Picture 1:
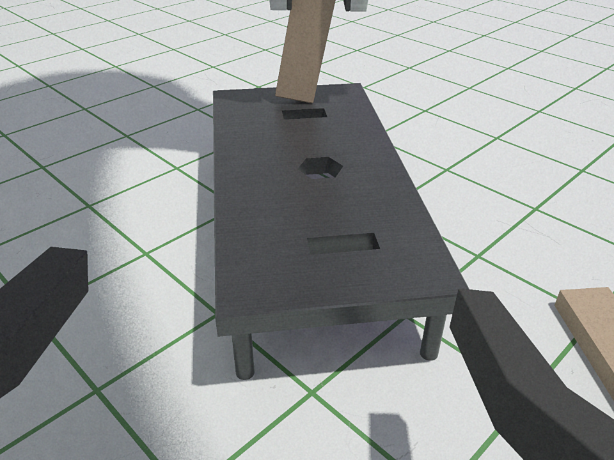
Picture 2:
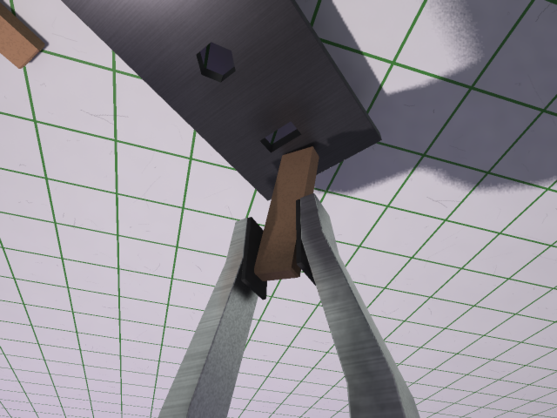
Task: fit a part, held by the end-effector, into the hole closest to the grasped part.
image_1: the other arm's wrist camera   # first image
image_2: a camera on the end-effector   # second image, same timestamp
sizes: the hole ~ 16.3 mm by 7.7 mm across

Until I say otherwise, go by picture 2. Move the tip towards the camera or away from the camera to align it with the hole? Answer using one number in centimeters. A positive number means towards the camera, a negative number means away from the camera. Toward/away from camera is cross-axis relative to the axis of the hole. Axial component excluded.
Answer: 0.80
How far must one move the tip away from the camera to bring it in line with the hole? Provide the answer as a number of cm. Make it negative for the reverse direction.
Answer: -0.80
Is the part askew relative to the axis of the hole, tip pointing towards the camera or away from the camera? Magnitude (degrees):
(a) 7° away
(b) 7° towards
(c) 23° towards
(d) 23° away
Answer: b
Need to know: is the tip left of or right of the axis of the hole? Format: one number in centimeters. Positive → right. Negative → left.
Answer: 0.87
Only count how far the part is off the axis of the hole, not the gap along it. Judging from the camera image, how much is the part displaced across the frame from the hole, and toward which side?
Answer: 8.7 mm toward the right
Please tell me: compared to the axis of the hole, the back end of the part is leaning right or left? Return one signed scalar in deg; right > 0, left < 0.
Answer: -9
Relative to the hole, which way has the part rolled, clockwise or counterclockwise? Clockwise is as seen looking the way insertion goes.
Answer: Clockwise
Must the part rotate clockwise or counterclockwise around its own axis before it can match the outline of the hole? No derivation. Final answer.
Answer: Counterclockwise
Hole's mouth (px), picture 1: (304, 113)
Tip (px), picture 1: (294, 97)
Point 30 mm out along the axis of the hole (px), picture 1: (304, 33)
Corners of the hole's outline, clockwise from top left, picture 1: (281, 110), (324, 108), (327, 117), (283, 119)
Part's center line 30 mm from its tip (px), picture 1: (309, 20)
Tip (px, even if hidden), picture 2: (300, 155)
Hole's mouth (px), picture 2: (280, 137)
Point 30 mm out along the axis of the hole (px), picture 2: (278, 183)
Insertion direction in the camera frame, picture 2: [0.03, -0.70, 0.72]
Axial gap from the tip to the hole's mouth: 0.15 cm
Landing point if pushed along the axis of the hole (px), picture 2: (300, 152)
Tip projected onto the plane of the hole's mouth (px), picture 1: (294, 101)
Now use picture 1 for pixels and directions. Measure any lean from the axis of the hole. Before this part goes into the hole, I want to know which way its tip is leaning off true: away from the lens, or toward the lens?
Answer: Toward the lens
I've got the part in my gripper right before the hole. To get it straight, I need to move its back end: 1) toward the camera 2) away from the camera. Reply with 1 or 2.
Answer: 1
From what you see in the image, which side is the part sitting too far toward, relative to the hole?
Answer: The left
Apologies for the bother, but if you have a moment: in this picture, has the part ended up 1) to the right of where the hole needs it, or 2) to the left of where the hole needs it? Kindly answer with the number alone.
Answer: 2
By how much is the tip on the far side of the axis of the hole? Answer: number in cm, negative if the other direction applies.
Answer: 1.12
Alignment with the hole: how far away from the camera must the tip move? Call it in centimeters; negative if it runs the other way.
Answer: -1.12
